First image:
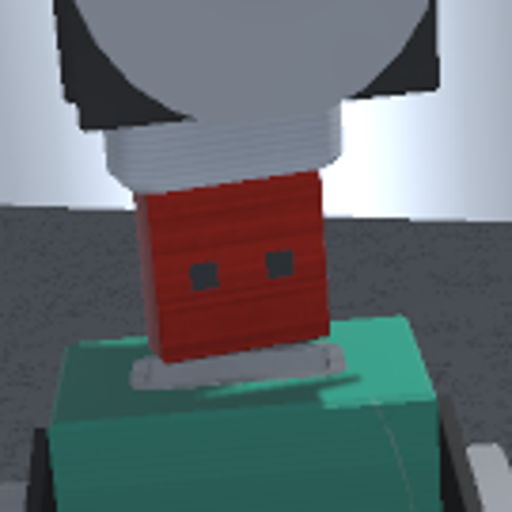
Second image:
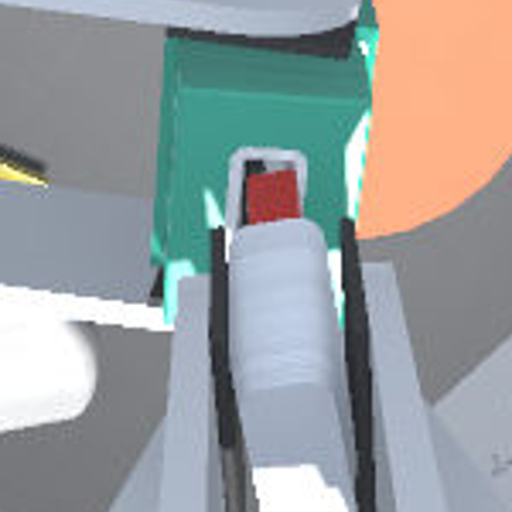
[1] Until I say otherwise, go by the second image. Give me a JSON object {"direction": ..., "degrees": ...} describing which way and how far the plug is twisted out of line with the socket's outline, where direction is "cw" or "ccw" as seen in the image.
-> {"direction": "ccw", "degrees": 15}

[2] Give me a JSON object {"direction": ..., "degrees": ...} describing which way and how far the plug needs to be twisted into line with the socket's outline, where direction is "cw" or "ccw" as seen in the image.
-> {"direction": "cw", "degrees": 15}

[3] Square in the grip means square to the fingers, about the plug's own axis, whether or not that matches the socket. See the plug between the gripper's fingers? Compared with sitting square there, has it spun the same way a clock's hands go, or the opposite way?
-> It has spun the opposite way to a clock's hands, by 6°.

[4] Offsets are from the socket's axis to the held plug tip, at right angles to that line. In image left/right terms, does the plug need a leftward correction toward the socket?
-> Yes
